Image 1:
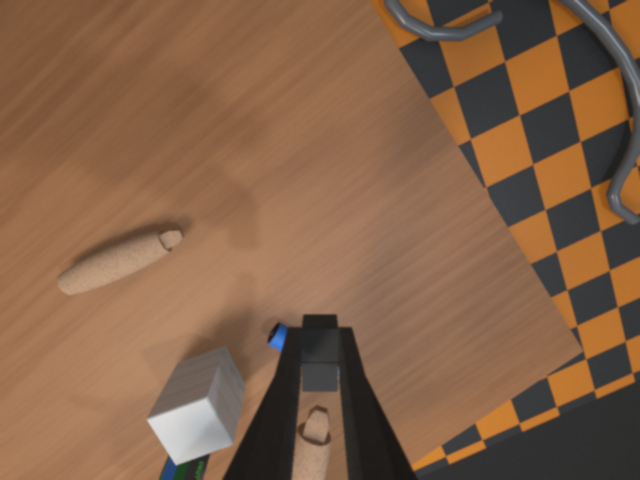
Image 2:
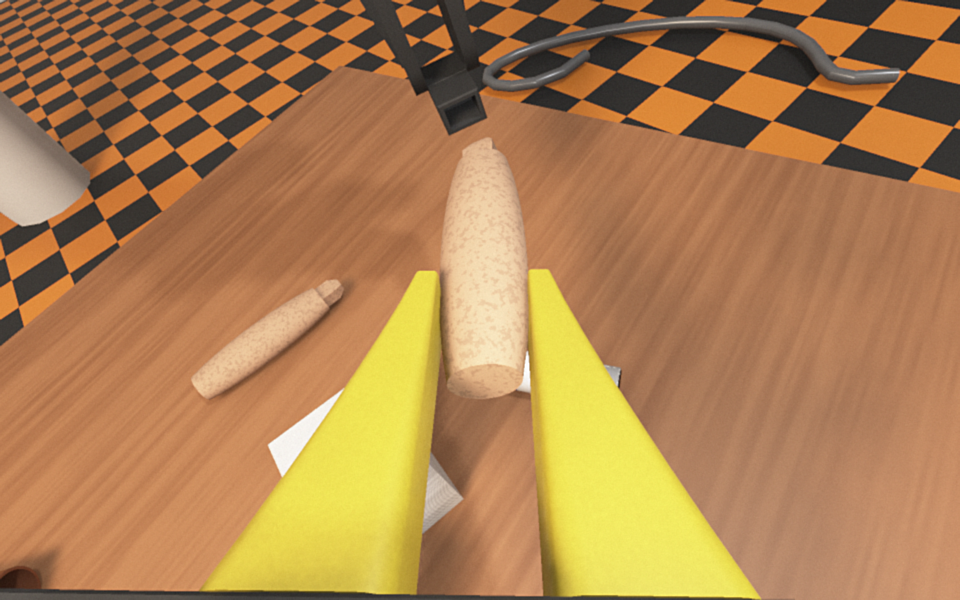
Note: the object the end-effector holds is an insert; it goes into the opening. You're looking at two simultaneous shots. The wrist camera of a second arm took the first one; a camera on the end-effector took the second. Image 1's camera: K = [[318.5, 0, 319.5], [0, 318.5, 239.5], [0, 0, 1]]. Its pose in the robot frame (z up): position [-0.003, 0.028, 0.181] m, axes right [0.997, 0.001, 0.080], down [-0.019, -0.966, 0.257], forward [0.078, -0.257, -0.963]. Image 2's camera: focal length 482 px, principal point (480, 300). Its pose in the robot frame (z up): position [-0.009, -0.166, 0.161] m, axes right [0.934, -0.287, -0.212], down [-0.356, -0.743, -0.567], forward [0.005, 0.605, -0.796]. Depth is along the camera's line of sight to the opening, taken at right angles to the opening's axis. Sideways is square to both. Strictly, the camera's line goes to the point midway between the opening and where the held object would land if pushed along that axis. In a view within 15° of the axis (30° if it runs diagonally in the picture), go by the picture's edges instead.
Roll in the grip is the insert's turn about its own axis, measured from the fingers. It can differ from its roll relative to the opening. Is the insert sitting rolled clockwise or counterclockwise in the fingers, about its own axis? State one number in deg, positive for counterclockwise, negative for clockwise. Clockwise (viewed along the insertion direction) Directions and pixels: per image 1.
23
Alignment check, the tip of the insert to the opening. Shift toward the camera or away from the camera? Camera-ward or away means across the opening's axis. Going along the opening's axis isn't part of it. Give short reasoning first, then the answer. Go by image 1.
Image 1: leading end at (321, 409), opening at (319, 382)
Image 2: leading end at (481, 145), opening at (463, 113)
Let g be the gap along the axis, d the offset away from image 1's camera, and s the offset to the right in image 1
s ≈ 0.6 mm
In image 1 it looks 8.8 mm out along the axis: 0.79 g - 0.62 d = 8.8
In image 2 it looks 9.0 mm out along the axis: 0.53 g + 0.84 d + 0.1 s = 9.0
Solving: g = 13.0 mm, d = 2.4 mm
So: Toward
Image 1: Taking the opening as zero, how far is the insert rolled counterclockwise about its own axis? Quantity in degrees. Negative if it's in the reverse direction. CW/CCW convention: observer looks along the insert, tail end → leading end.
7
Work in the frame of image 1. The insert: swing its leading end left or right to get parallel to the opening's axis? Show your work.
Leading end at (321, 409)
20 mm back along its center line: (307, 455)
If it were straight, that would be at (321, 453)
The difference has a component of 14.0 px left
At about 2.65 px/mm, that's 14.0 / 2.65 = 5.3 mm
Its tail end leans asin(5.3 / 20) = 15° that way, so its leading end points right
So: Left
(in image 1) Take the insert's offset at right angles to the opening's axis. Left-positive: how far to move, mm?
0.6 mm
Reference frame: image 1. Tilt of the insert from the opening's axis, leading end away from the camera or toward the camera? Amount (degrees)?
Away, 5 degrees
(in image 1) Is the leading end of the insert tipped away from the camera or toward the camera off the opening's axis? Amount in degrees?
Away, 5 degrees
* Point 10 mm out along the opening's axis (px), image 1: (319, 407)
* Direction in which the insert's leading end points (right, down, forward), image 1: [0.26, -0.95, -0.15]
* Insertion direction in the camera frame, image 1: [0.00, -0.97, -0.24]
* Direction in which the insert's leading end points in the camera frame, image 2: [-0.01, -0.76, 0.64]
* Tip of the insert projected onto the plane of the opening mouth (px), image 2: (468, 119)
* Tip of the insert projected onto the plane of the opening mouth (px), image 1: (321, 378)
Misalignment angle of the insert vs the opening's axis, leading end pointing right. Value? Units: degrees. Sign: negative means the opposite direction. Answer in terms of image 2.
15
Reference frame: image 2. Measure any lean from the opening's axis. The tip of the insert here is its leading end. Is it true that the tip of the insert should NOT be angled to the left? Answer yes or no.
no
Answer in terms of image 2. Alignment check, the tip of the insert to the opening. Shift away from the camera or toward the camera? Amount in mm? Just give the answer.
Toward, 2.5 mm
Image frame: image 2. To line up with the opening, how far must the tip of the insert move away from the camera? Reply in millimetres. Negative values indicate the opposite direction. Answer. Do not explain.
-2.5
